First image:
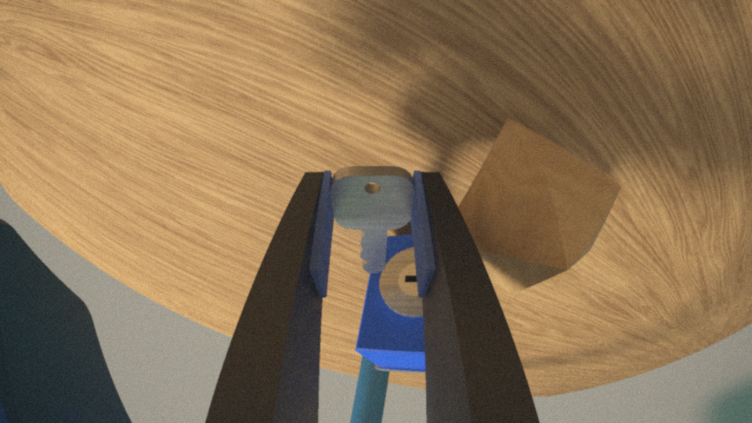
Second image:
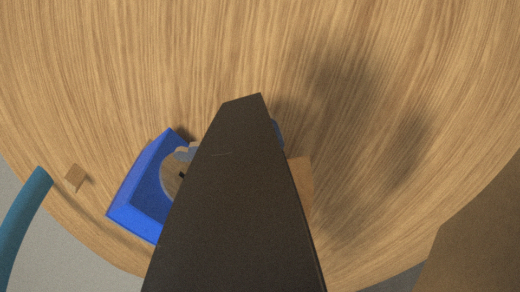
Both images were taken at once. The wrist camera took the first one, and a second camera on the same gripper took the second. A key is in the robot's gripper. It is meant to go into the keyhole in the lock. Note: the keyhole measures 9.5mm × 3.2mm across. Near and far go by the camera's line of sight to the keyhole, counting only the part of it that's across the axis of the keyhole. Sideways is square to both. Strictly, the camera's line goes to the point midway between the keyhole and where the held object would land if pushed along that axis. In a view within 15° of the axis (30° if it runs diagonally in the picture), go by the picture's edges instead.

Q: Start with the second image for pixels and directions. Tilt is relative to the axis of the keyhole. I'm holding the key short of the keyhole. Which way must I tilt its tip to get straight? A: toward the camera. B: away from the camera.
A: B

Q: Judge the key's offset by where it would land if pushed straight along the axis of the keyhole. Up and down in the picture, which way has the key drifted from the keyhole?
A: Up

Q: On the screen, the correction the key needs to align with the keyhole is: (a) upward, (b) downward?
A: (b) downward

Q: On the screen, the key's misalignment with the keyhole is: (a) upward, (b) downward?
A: (a) upward

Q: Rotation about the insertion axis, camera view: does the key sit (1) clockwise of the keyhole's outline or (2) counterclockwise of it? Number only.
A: 2

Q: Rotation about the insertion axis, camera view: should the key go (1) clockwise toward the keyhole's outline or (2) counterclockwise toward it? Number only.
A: 1

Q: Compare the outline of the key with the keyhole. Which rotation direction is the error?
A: Counterclockwise

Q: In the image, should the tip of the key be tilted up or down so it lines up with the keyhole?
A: down

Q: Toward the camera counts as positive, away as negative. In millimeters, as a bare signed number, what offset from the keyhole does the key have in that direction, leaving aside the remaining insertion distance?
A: 8.4

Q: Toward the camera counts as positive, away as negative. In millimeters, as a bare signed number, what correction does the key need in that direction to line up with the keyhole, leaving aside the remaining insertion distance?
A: -8.4

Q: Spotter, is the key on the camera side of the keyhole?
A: Yes
